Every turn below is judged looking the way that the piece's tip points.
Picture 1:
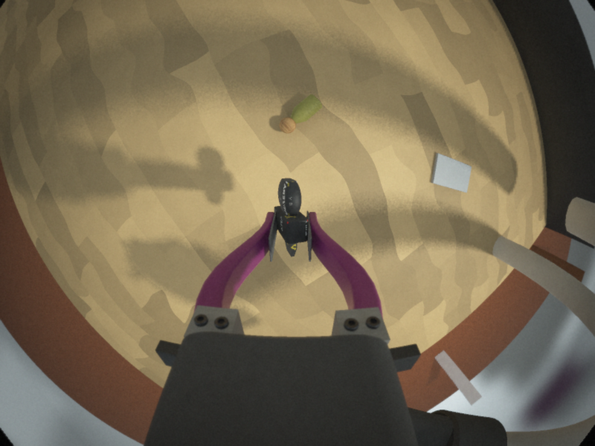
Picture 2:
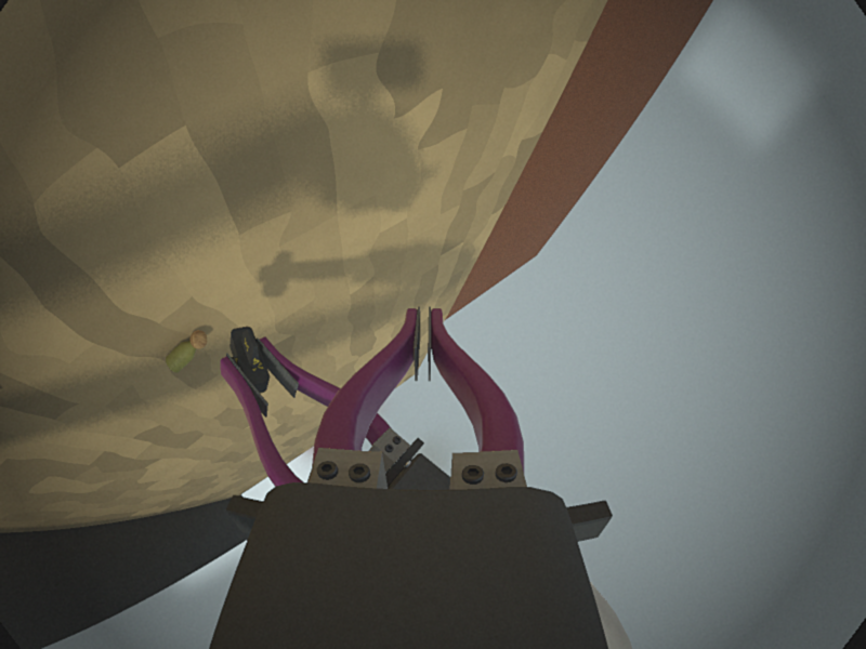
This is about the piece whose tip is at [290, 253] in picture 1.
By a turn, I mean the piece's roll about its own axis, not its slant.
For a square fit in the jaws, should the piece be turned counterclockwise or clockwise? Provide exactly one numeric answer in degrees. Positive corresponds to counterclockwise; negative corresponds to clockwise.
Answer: -17.0
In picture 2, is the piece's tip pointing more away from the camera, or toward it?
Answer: toward
